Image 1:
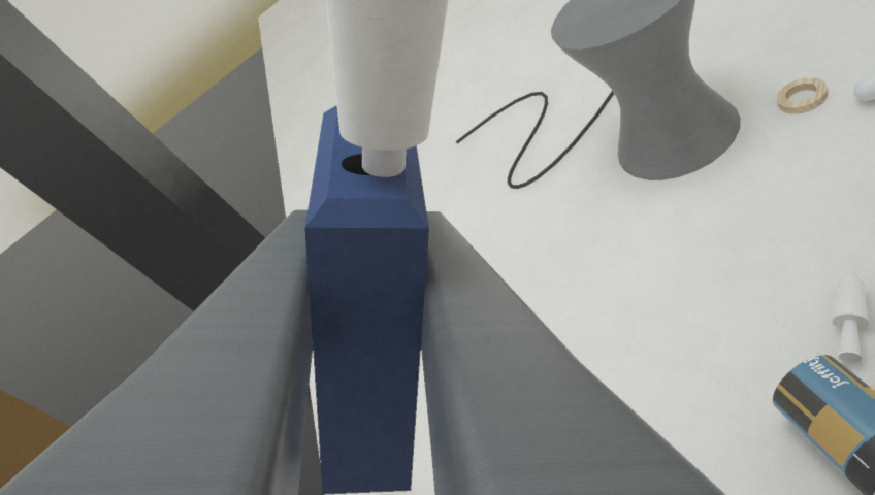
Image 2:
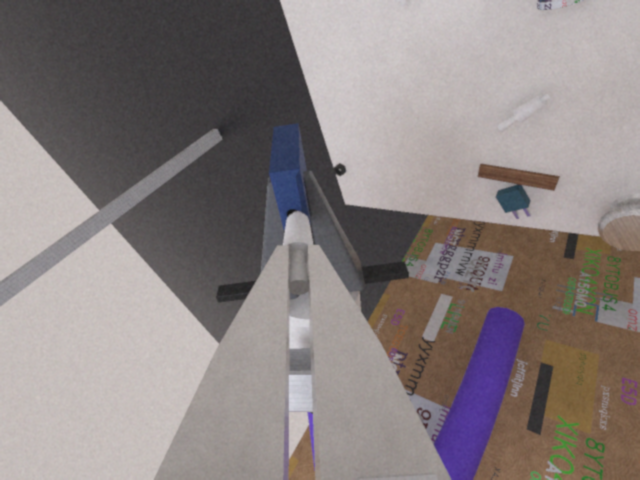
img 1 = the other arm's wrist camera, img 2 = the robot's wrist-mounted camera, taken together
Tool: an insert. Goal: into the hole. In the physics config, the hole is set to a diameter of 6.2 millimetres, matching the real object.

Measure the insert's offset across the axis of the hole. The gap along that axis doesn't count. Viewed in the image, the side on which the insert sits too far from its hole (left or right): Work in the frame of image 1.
Right

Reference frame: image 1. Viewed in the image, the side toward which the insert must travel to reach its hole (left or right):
Left

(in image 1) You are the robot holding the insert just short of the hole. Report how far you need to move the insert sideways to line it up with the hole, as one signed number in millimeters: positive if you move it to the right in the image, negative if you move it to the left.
-2.3 mm

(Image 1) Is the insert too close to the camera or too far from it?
Too close

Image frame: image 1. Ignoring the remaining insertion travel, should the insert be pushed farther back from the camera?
Yes.
